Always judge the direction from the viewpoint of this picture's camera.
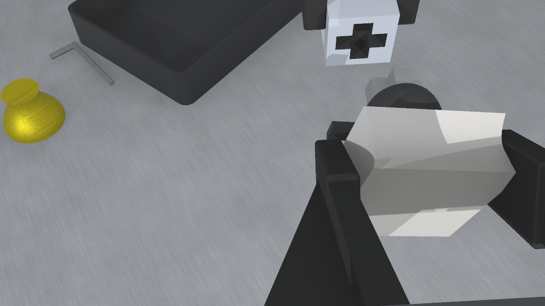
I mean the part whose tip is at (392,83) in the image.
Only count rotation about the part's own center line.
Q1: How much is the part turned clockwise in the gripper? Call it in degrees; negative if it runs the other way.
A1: +11
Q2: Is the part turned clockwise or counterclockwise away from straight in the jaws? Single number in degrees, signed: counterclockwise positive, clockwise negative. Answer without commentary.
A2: -11
